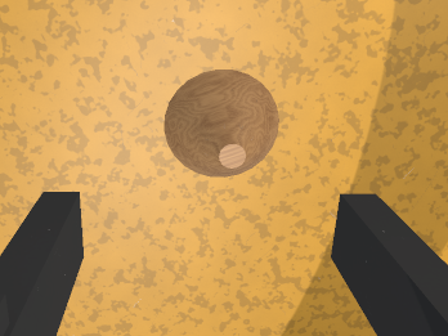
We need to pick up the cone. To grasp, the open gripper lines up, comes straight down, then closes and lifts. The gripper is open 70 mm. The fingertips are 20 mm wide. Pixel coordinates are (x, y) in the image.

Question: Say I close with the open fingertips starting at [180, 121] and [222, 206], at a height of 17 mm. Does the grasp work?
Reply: No.
